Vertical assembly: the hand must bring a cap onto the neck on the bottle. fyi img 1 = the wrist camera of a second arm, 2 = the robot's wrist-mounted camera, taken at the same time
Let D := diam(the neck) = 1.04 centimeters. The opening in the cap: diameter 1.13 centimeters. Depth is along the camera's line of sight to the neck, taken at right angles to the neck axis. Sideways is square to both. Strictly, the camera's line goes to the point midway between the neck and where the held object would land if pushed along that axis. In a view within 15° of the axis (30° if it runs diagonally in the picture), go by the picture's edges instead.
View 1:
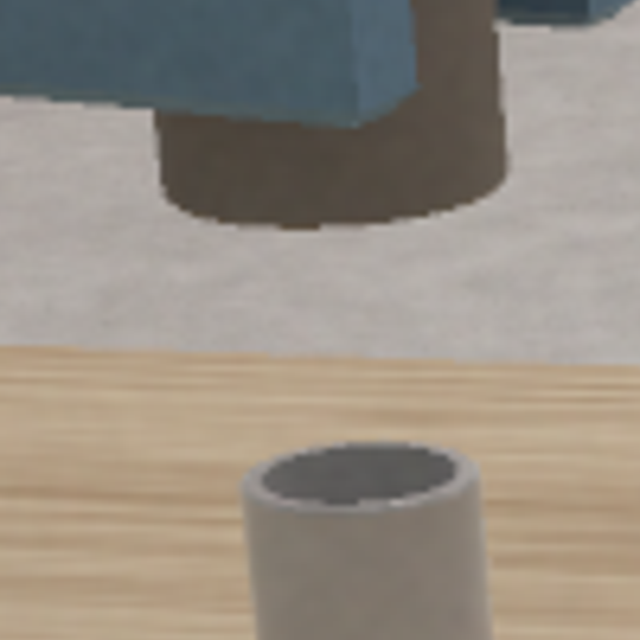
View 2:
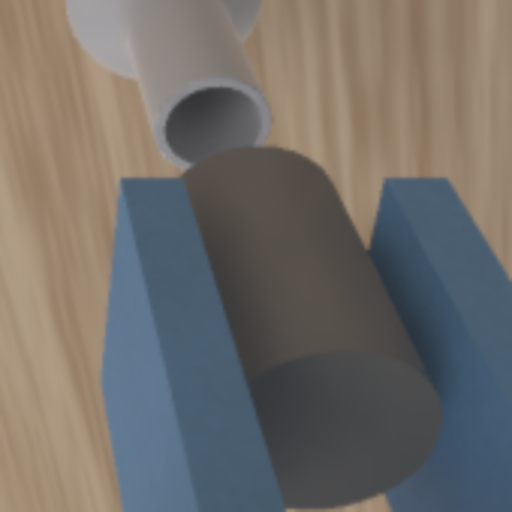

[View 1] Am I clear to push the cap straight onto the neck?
Yes. It's lined up and straight, so slide it straight on.
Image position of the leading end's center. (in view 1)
(336, 186)
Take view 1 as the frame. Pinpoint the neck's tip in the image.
(359, 474)
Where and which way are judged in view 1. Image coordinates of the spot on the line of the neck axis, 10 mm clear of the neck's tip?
(338, 246)
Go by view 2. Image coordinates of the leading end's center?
(245, 217)
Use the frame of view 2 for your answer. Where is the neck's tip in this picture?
(213, 127)
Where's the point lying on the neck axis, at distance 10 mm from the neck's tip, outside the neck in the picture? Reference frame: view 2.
(239, 198)
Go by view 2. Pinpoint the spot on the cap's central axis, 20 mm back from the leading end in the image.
(321, 418)
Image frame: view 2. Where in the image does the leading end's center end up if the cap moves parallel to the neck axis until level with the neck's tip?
(212, 126)
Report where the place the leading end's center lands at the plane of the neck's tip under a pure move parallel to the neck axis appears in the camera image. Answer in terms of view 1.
(363, 473)
